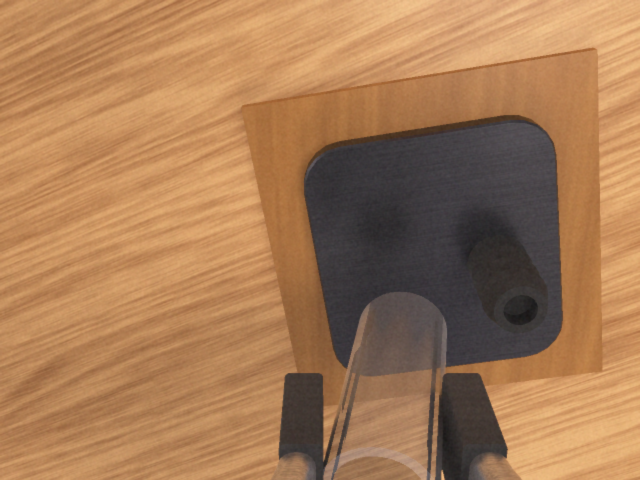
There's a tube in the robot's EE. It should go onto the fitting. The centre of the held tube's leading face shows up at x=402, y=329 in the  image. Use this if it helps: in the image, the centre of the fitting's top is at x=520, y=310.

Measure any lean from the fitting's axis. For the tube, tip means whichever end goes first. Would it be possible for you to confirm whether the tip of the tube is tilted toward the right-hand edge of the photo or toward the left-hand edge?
It is tilted toward the right-hand edge.
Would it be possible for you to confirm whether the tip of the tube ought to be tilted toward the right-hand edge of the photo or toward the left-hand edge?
It ought to be tilted toward the left-hand edge.
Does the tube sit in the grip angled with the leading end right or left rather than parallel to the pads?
Right
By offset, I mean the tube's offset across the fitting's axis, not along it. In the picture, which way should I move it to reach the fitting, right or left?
right
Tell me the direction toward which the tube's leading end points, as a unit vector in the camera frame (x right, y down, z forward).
[0.18, -0.41, 0.89]
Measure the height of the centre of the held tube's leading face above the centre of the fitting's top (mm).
6
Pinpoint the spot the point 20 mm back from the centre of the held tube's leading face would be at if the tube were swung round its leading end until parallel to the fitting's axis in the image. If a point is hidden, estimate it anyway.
x=410, y=379
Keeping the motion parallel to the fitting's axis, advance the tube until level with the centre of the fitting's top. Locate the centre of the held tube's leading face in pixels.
x=400, y=318
